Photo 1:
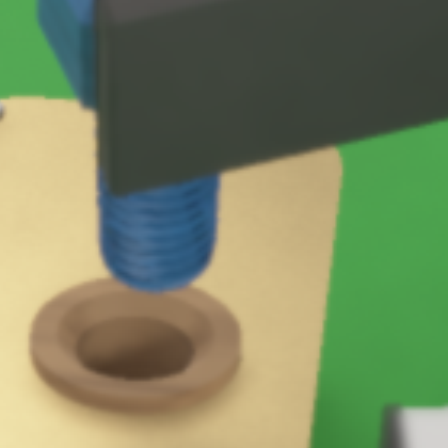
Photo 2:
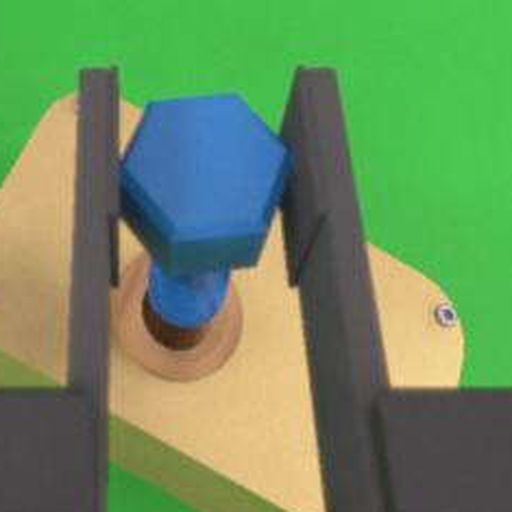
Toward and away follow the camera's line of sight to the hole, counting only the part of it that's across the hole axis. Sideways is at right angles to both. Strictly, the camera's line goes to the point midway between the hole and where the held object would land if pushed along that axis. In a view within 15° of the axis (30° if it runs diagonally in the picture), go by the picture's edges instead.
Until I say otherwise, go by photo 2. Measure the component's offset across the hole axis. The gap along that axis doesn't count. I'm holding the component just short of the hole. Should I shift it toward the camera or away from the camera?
I should shift it away from the camera.
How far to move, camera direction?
4 mm away from the camera.
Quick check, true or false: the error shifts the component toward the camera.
True
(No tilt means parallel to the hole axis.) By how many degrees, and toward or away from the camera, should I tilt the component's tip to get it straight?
12 degrees, toward the camera.
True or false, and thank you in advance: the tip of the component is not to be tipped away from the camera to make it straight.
True
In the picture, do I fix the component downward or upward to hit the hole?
Fix it downward in the picture.
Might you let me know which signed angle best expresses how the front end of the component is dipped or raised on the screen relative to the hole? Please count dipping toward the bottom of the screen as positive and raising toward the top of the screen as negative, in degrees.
+16°
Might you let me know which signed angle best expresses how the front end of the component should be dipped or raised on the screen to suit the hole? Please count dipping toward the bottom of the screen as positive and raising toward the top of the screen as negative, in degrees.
-16°
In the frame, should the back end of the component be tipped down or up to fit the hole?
down
